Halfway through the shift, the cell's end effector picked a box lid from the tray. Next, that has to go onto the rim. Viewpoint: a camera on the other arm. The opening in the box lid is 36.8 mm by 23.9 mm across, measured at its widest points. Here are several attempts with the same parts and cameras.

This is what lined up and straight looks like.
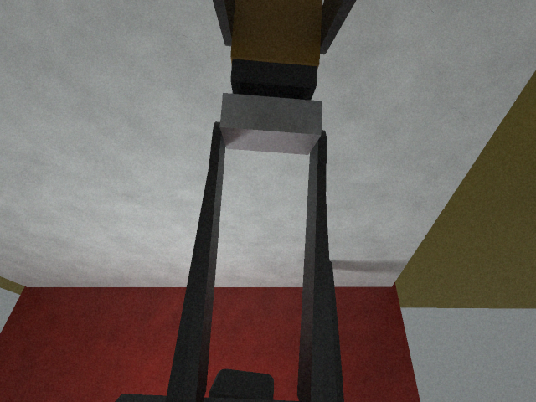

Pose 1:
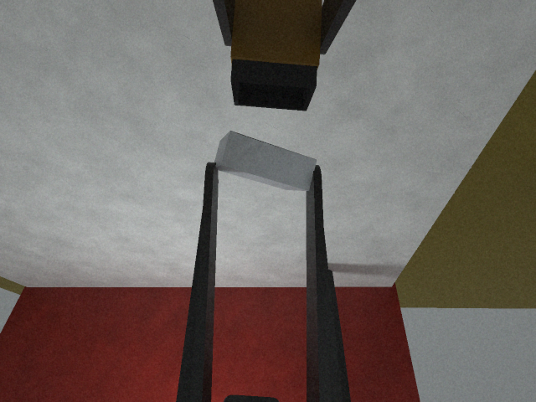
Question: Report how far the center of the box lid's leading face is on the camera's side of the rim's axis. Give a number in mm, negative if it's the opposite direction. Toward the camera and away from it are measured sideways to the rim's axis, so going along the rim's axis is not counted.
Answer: -8
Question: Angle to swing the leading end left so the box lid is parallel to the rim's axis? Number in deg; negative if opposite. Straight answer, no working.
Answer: +11
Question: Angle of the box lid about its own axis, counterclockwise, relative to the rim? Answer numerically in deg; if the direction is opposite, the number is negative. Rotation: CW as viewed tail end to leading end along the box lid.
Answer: -16

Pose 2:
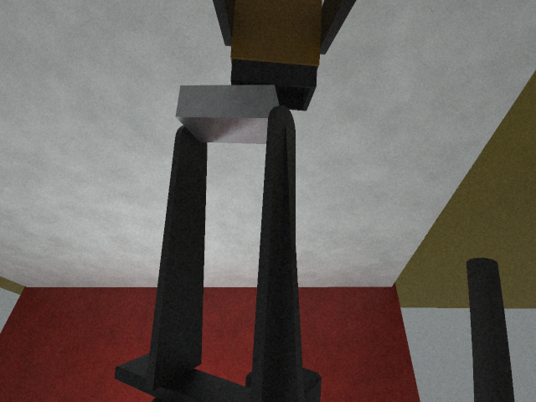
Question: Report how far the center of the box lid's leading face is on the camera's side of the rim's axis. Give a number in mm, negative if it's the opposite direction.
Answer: -3
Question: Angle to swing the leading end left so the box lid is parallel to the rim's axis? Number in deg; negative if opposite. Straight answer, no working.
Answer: +2
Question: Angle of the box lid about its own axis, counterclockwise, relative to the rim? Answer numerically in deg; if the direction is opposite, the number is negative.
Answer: +12

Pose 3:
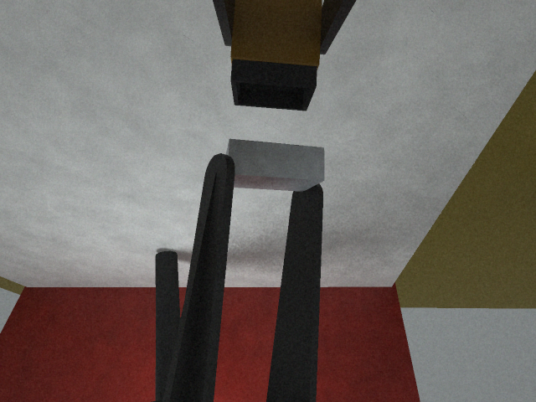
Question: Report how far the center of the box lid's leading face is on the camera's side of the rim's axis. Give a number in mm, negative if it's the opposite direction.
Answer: -5
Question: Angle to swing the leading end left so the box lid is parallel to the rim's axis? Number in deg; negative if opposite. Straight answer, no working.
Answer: -2
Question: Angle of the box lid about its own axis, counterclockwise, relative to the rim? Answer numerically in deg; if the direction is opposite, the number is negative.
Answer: -9

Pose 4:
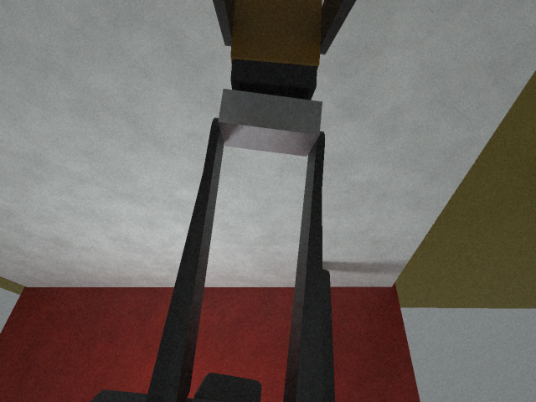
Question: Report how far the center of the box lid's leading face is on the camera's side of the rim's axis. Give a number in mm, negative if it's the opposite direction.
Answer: 0
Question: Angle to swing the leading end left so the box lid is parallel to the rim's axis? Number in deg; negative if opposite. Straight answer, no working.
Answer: +3
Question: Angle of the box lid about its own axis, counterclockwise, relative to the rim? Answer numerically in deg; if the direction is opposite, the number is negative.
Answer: 0

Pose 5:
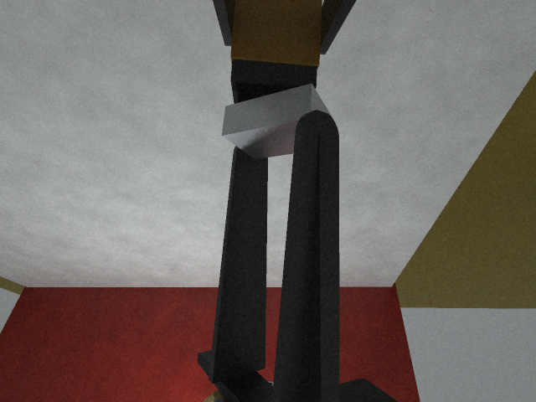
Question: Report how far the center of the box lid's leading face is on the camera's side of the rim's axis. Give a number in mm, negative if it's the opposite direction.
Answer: +1
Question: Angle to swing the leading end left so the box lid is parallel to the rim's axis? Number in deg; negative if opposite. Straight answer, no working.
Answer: +1
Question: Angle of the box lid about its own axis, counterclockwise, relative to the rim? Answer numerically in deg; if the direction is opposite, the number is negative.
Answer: +32

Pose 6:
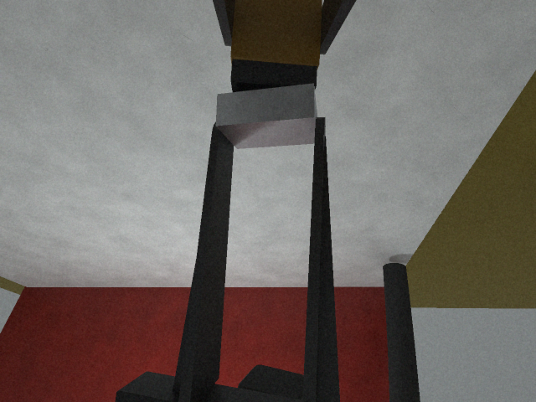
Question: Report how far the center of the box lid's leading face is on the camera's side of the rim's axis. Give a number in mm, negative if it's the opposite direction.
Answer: 0
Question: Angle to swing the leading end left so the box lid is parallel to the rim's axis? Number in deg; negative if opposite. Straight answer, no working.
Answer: -3
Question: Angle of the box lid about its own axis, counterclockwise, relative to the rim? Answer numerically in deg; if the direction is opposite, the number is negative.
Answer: +15

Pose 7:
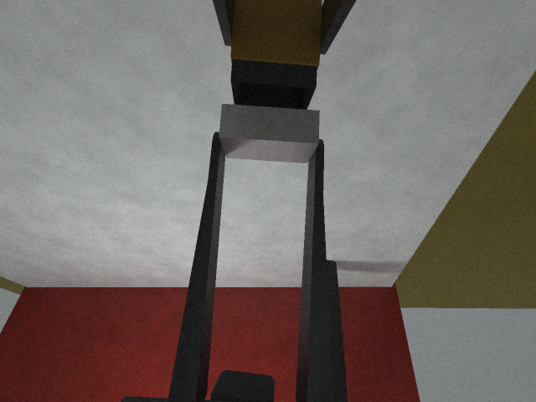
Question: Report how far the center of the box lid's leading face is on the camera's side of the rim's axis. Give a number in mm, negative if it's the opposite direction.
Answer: -3
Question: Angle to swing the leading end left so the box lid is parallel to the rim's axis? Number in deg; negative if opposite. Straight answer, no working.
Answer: 0
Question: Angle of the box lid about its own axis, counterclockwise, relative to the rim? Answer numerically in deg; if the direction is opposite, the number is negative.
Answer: +1
